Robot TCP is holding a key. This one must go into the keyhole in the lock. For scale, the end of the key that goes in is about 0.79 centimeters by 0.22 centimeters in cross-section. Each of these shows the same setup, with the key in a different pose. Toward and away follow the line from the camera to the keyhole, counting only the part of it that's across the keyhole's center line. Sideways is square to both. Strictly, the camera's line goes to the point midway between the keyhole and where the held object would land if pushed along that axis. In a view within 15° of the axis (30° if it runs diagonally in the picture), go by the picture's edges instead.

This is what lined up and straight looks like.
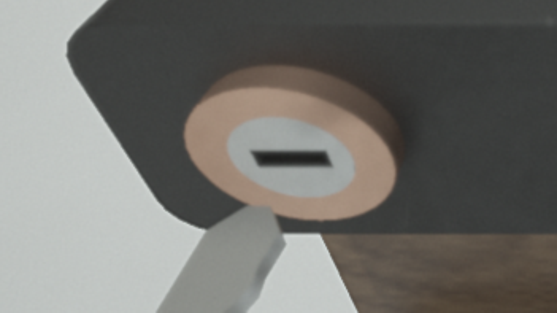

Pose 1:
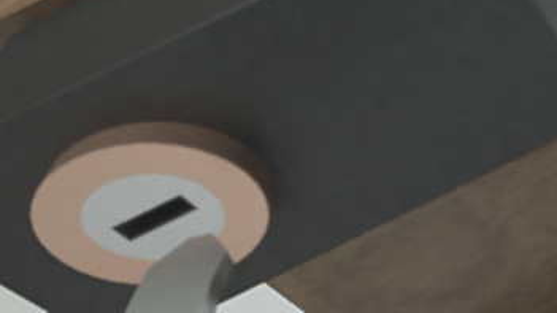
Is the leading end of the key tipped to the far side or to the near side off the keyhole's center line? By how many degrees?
far side, 2 deg

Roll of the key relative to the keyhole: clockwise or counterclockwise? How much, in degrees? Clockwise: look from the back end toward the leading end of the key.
clockwise, 17 deg

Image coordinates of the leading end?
(204, 242)

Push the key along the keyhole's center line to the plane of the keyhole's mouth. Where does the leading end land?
(223, 191)

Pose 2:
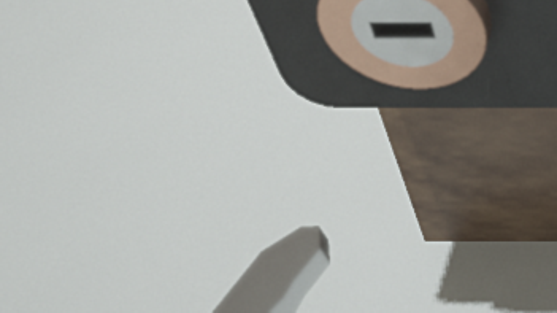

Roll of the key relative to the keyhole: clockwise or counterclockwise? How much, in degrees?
counterclockwise, 16 deg

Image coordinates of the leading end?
(314, 233)

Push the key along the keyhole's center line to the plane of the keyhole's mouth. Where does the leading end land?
(407, 39)

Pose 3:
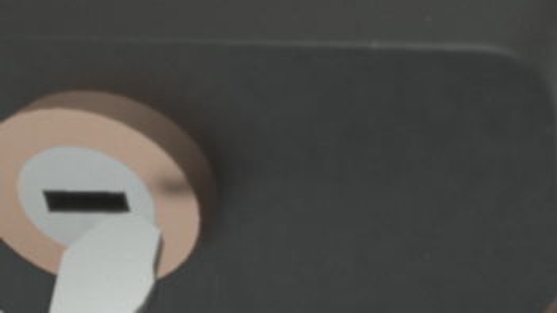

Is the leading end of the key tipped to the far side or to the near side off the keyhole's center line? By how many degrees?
far side, 7 deg

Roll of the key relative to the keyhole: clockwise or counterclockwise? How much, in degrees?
clockwise, 7 deg

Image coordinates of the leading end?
(122, 221)

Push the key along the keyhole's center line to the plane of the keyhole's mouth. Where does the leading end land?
(141, 202)

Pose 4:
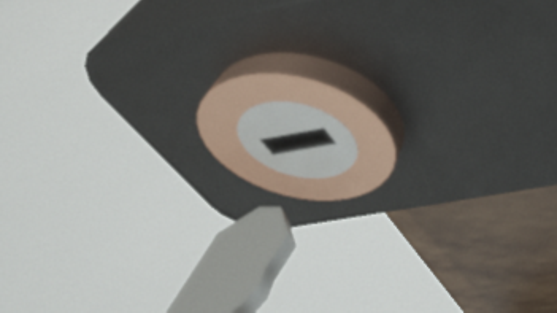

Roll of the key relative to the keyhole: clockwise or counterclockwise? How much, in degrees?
clockwise, 10 deg

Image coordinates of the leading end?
(273, 214)

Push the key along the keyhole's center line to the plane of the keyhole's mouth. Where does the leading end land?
(320, 128)

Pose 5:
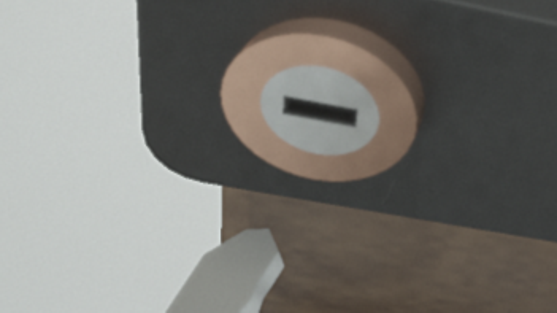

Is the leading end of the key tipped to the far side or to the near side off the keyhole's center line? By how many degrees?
0 deg

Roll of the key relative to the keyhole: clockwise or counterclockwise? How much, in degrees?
counterclockwise, 16 deg

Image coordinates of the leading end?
(260, 236)

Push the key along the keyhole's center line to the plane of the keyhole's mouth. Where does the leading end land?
(315, 144)

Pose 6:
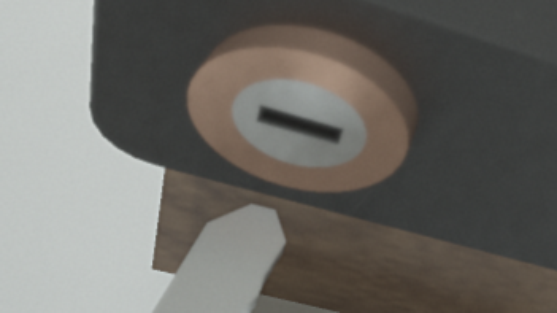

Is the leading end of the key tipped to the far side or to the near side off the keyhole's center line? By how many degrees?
0 deg

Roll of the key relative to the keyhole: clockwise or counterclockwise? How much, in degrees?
counterclockwise, 1 deg

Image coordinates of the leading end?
(261, 213)

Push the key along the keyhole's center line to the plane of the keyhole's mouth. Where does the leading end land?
(289, 164)

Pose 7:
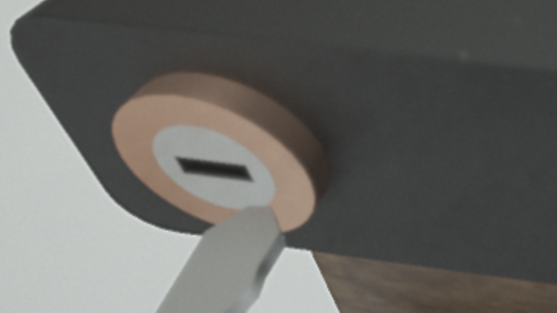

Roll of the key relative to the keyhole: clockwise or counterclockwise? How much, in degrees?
0 deg

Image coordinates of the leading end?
(262, 212)

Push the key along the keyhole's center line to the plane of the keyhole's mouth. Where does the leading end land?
(284, 181)
